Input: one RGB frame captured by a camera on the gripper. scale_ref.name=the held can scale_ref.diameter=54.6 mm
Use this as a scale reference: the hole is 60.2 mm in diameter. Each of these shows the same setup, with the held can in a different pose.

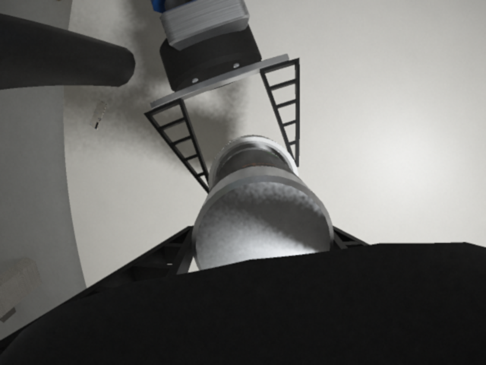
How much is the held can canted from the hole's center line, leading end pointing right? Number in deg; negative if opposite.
0

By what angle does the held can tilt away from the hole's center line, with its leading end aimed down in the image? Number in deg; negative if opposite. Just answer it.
0

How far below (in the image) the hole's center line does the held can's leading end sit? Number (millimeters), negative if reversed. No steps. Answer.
0
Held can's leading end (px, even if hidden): [253, 183]

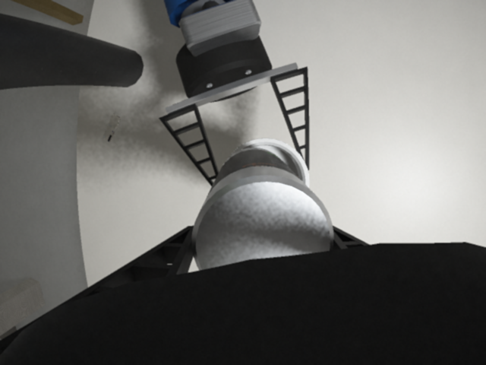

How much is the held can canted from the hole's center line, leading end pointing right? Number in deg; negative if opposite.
-2

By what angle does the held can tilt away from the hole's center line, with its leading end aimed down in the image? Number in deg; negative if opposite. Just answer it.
-7

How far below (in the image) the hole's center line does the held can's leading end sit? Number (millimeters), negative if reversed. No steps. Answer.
0
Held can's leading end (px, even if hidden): [253, 183]

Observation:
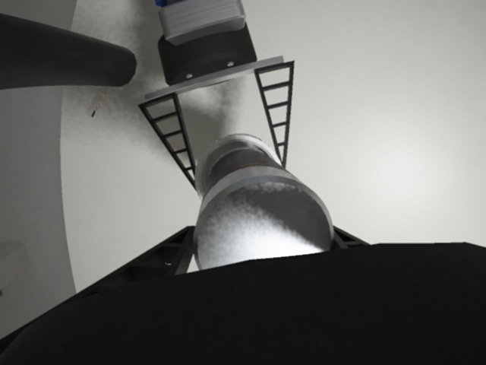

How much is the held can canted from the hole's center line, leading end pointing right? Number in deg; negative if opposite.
-4

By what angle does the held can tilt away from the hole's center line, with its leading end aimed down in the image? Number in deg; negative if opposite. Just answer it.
0

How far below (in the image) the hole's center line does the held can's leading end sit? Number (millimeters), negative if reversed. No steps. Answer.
+1
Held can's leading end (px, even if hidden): [244, 182]

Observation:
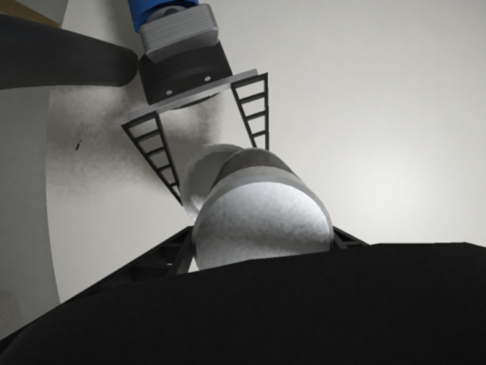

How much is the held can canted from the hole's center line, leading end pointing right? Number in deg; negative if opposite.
+4

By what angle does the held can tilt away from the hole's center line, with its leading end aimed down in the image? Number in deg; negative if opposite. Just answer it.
-9

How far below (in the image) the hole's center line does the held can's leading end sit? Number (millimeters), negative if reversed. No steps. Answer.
-5
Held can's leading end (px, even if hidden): [253, 183]

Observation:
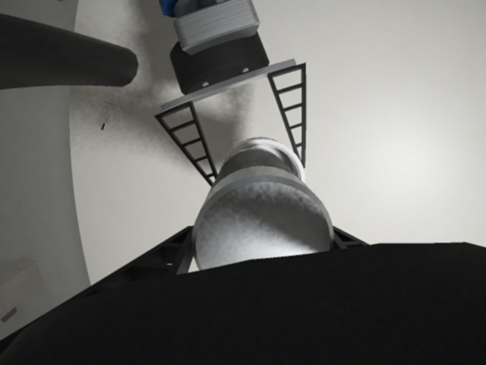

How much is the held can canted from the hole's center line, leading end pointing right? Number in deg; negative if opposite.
0

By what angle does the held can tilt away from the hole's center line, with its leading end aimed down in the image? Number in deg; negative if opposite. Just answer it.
0

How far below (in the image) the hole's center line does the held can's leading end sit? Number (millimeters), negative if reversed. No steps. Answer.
-2
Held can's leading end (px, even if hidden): [253, 183]

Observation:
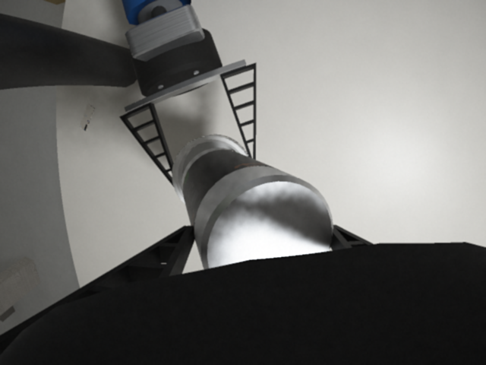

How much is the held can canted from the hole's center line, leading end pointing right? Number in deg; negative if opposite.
-16

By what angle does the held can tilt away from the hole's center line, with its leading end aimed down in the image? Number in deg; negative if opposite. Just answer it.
0

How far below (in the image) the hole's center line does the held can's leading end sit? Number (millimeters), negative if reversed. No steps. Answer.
0
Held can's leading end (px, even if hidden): [217, 183]

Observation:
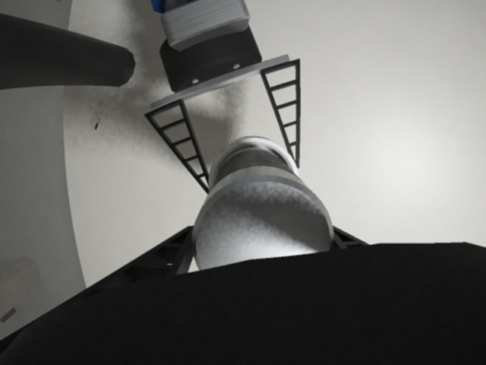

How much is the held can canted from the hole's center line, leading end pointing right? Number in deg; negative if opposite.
0

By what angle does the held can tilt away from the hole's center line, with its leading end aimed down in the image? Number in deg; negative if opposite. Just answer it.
0

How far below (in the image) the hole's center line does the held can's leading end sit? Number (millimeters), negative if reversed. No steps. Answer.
-1
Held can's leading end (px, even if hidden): [253, 183]

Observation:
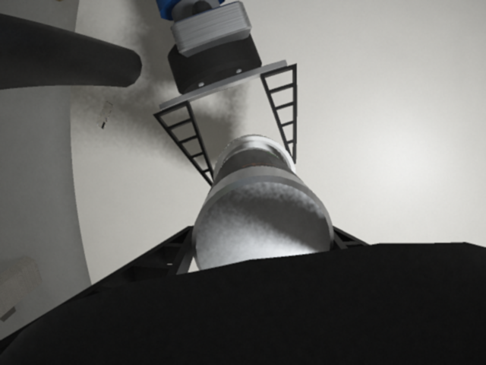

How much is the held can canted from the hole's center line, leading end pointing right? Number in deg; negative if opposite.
0

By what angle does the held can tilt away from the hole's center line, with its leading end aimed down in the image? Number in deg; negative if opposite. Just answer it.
0

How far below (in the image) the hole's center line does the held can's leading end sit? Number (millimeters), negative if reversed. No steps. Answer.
-1
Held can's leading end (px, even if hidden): [253, 182]
